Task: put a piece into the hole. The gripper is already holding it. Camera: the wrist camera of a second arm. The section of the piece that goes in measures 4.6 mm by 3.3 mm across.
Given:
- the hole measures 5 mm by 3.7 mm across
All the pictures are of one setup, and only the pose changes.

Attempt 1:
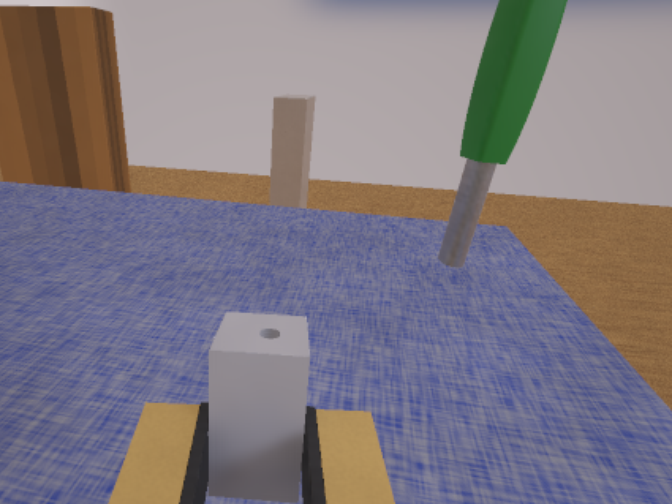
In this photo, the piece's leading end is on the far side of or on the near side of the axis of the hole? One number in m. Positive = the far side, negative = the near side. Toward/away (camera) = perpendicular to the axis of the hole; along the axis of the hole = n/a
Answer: -0.0011
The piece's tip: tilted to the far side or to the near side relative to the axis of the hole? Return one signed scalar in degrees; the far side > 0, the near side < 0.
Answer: 8.0
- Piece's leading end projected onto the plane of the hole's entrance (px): (433,356)

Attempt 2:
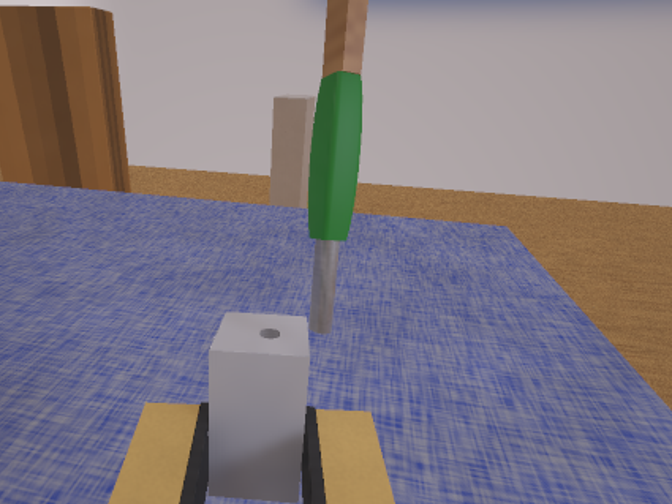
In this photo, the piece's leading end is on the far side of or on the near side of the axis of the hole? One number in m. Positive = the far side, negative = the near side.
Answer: -0.0038
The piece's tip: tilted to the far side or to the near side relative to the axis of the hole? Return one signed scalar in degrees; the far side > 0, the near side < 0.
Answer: -6.0
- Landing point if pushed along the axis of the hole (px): (318,345)

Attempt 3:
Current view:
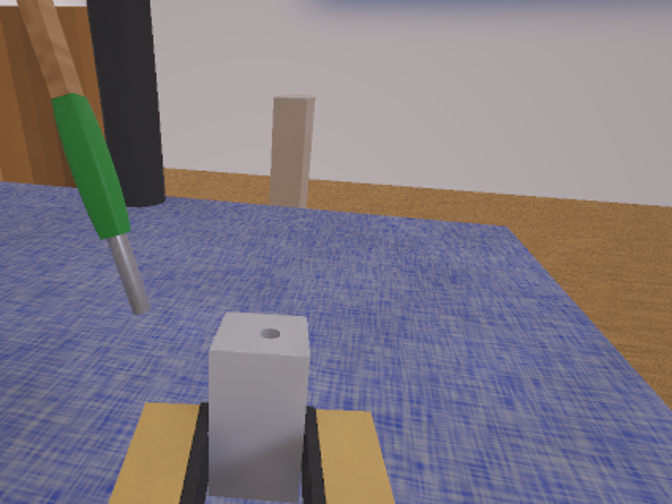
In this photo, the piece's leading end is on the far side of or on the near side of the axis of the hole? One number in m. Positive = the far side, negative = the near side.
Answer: 0.0109
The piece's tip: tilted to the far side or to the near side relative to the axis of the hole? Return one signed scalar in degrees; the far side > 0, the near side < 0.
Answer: -3.9
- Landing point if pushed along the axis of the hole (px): (142,314)

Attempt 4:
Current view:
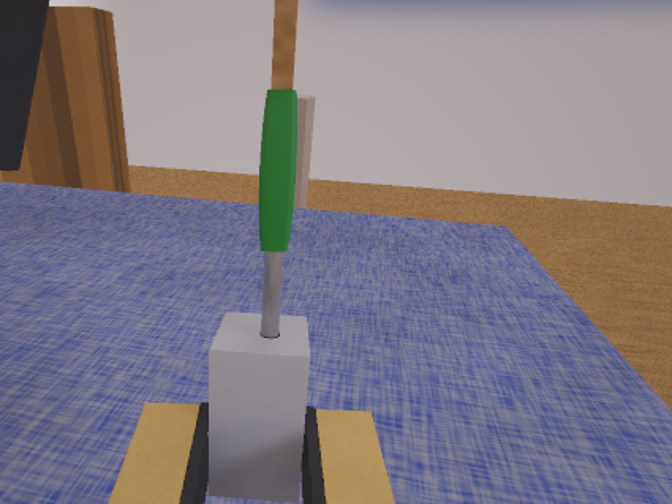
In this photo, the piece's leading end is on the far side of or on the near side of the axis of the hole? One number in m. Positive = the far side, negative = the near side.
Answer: 0.0000
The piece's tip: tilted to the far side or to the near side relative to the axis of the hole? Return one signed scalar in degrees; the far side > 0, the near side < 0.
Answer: 0.0
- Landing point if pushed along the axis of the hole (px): (269,333)

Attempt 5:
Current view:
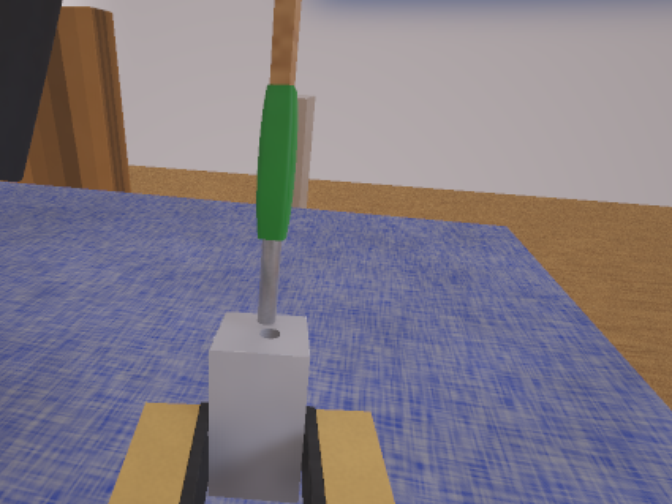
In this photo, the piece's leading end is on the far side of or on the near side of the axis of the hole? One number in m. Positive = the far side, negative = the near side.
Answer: 0.0026
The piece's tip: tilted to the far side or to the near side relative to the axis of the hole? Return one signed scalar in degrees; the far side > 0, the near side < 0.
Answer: -2.7
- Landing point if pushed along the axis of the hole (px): (266,328)

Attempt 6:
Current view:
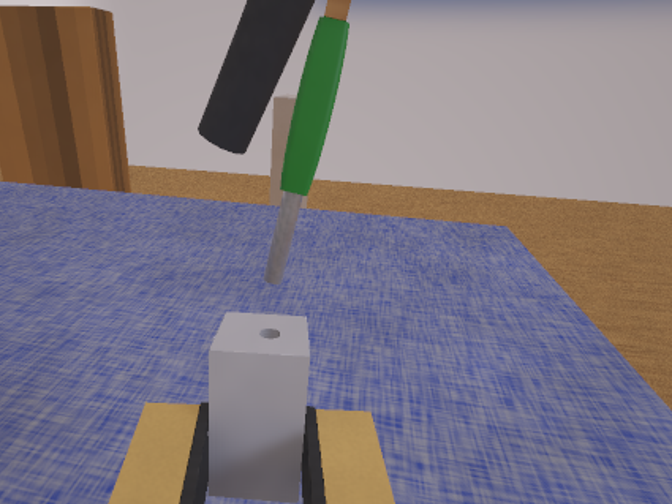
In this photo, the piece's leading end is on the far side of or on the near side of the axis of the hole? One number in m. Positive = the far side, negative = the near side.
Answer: -0.0002
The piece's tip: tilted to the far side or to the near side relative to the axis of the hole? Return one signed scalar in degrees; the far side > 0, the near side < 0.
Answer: 0.7
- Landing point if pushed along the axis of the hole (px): (269,333)

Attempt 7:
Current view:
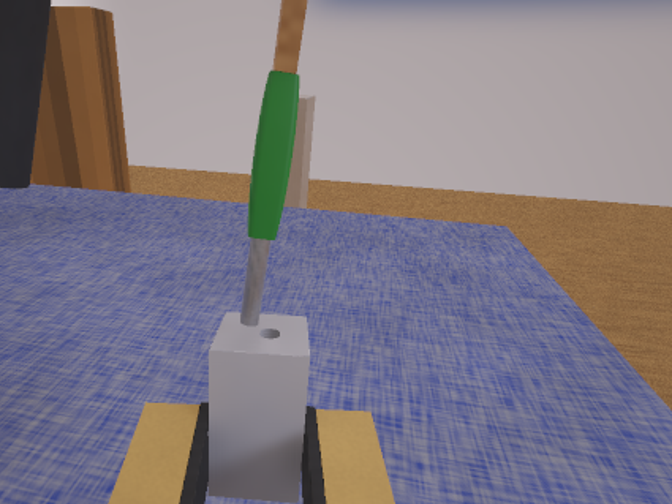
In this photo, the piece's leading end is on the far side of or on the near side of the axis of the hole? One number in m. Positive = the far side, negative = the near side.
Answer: -0.0010
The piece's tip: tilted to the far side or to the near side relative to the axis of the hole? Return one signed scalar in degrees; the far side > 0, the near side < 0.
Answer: 0.4
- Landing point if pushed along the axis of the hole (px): (248,334)

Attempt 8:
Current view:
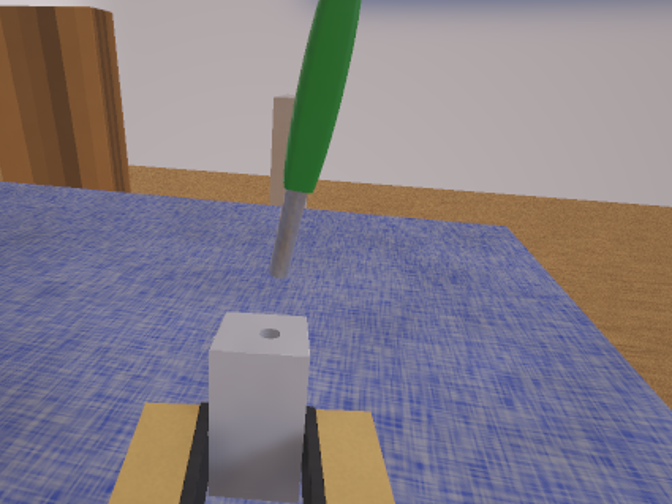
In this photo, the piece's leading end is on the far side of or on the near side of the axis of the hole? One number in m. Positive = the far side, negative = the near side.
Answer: -0.0015
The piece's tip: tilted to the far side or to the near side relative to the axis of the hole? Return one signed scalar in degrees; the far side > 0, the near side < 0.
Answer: 16.6
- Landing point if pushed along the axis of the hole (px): (274,336)
